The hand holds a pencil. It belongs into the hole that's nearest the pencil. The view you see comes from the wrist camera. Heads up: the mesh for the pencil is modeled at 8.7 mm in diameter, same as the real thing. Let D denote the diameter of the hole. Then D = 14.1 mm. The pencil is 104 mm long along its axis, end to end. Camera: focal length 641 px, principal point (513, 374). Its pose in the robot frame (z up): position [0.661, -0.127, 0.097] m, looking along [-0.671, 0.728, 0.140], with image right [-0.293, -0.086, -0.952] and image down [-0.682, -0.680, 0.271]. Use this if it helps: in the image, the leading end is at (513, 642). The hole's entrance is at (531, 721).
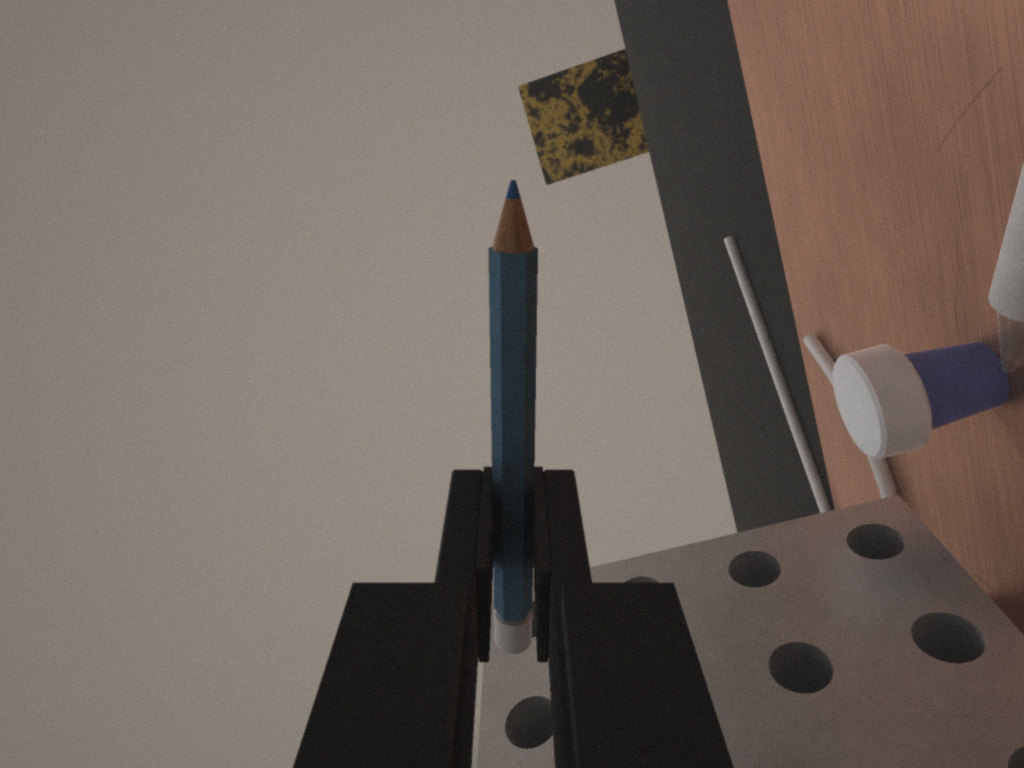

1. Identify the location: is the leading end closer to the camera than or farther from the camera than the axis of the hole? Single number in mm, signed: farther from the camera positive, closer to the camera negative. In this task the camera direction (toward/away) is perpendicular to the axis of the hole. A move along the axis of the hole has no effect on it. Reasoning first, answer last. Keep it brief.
Leading end at (513, 642), hole at (531, 721)
Gap along the axis ≈ 27.5 mm
Pushed straight in, it lands at (546, 718)
Its miss has a component of 5.0 px closer to the camera
Scale that way ≈ 3.46 px/mm
Offset = 5.0 / 3.46 = 1.4 mm
Final answer: -1.4

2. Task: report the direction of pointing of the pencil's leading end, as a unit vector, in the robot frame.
[-0.90, -0.32, 0.30]

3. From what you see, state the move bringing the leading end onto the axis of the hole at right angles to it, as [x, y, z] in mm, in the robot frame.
[0.0, 0.1, 3.9]

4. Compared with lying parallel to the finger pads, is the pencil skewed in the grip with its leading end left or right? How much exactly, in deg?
0°

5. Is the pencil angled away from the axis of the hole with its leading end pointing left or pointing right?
left

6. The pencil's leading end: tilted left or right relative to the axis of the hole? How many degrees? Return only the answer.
17° left

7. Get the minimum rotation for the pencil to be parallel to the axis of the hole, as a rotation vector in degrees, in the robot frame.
[6, -17, -1]

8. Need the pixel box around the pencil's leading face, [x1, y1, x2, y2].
[499, 631, 527, 653]

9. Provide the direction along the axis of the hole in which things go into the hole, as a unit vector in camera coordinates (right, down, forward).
[0.30, 0.86, 0.40]

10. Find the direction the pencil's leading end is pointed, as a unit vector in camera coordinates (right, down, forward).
[0.00, 0.91, 0.41]

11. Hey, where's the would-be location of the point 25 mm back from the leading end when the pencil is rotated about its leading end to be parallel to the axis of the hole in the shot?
(478, 562)
